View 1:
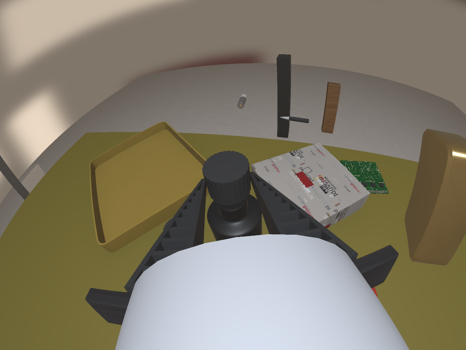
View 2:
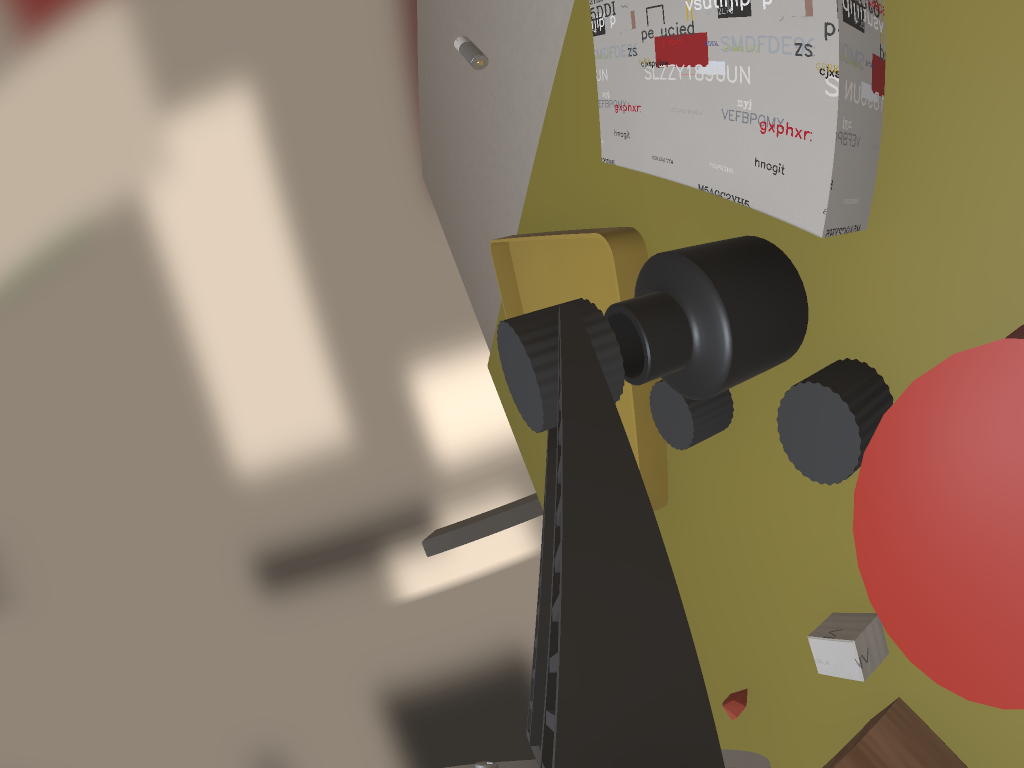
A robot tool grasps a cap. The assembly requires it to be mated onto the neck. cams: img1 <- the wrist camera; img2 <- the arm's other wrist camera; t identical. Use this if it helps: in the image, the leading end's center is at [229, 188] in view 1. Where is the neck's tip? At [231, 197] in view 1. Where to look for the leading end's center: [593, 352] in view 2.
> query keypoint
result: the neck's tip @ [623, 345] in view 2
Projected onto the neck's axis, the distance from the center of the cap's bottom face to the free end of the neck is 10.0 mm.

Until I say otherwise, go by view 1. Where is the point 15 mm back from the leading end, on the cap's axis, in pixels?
[227, 174]
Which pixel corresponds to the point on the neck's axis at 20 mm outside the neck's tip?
[227, 180]
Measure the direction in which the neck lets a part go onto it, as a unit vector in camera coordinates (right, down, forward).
[0.12, 0.70, 0.70]
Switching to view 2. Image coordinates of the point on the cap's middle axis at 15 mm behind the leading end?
[546, 368]
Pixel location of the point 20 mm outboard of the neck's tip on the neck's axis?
[563, 365]
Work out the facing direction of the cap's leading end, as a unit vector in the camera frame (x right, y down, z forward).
[0.92, -0.31, 0.23]
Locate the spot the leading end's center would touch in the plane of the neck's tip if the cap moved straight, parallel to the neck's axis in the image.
[622, 342]
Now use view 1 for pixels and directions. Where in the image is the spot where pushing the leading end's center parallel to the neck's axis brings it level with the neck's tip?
[231, 196]
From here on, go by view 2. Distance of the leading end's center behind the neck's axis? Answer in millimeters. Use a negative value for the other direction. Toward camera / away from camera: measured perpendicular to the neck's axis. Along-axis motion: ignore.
0.2
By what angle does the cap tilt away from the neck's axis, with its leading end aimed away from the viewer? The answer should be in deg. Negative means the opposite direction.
1
